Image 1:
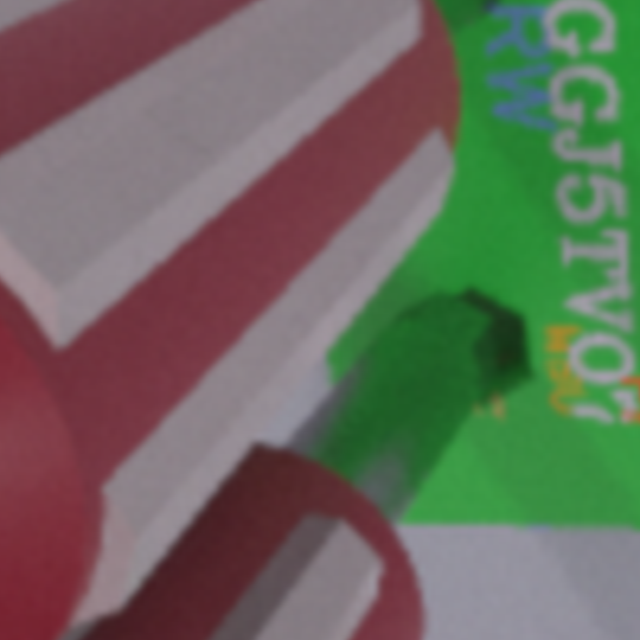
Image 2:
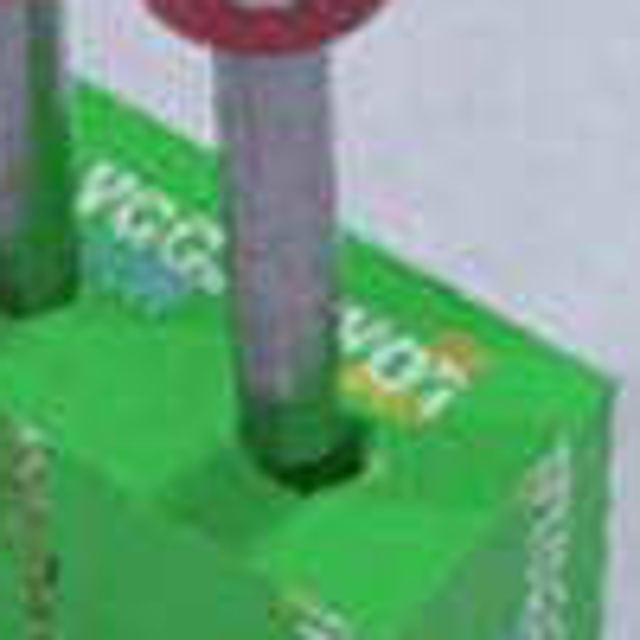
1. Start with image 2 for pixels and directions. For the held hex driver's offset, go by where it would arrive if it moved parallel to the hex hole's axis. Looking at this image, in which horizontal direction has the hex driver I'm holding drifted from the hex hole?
To the left.

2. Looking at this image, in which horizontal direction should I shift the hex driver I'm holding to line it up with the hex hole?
To the right.

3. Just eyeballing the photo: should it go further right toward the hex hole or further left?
It should go further right.
